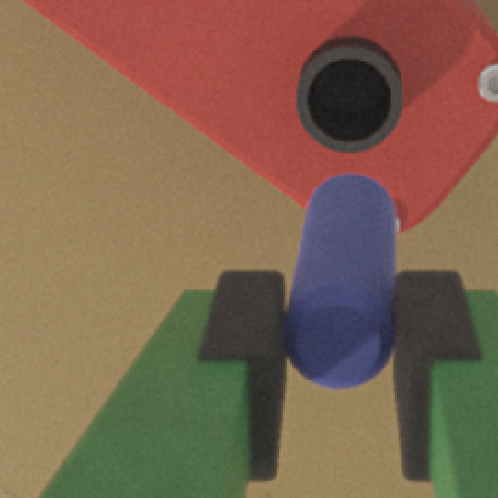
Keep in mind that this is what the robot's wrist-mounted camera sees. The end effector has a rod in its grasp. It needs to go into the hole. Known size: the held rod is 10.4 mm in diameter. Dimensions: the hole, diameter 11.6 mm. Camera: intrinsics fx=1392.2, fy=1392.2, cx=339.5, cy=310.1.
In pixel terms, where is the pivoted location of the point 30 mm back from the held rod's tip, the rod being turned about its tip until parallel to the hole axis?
[348, 301]
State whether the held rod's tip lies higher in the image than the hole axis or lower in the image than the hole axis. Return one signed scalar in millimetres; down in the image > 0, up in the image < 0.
6.6
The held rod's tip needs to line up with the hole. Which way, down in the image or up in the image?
Up
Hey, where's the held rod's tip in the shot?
[351, 212]
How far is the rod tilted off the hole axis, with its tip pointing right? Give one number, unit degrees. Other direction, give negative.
1
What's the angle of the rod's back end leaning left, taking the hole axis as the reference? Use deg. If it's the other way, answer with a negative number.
1
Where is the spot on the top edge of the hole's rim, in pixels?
[349, 58]
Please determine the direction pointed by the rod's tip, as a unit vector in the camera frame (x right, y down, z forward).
[0.04, -0.38, 0.93]
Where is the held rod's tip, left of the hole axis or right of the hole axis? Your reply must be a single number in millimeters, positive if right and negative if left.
0.6
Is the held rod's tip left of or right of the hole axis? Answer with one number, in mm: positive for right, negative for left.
0.6
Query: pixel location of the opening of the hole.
[349, 100]
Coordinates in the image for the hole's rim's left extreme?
[307, 100]
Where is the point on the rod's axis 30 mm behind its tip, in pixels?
[341, 309]
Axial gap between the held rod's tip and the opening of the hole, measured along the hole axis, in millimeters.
Hard to tell when looking along the axis: probably 27 to 47 mm. A side view would help.
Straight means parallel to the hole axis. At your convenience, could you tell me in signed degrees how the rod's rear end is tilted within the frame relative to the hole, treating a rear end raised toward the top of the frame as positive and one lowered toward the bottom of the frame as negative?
-2°
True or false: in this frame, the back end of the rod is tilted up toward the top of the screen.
False
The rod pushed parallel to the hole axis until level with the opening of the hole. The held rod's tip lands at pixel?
[353, 147]
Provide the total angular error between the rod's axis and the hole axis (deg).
2 degrees
